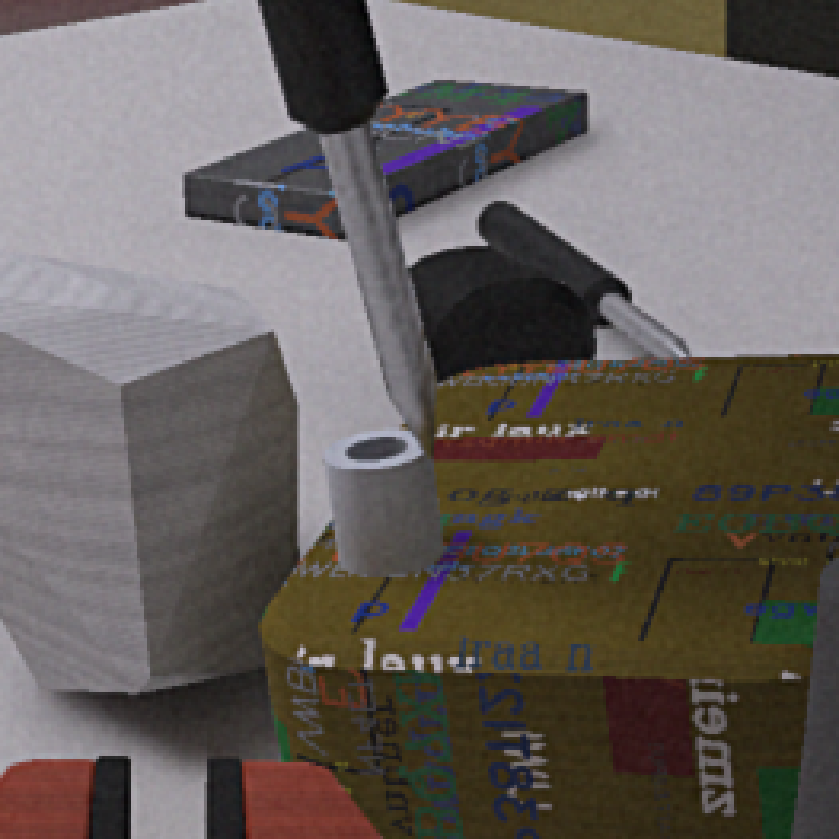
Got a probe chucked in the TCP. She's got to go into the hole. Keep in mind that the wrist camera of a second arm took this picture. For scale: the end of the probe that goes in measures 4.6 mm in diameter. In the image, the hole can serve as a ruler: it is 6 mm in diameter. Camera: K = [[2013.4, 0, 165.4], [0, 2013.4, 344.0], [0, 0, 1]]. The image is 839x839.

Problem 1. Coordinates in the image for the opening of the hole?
x=376, y=449

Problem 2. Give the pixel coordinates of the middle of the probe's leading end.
x=430, y=457

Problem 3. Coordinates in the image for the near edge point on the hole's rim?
x=377, y=460

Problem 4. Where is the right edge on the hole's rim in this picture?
x=408, y=444

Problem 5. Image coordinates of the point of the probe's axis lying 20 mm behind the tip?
x=377, y=254

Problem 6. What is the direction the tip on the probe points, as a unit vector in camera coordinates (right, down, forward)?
[0.27, 0.92, 0.29]

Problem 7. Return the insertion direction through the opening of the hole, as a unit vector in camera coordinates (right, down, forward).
[0.16, 0.94, 0.29]

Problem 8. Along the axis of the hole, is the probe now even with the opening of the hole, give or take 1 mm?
yes

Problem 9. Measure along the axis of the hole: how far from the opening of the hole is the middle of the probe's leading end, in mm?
0.2 mm

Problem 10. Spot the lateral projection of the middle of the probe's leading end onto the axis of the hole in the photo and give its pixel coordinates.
x=376, y=447

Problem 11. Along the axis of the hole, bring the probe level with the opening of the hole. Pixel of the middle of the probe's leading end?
x=430, y=459

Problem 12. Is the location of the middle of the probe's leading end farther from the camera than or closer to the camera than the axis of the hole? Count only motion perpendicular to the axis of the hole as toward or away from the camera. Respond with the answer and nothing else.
closer

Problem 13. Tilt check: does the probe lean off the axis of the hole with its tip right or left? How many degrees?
6.4 deg right

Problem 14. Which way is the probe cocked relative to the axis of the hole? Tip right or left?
right

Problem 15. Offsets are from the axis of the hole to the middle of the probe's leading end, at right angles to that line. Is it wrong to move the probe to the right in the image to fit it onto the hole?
Yes

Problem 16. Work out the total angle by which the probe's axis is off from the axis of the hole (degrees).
6.5
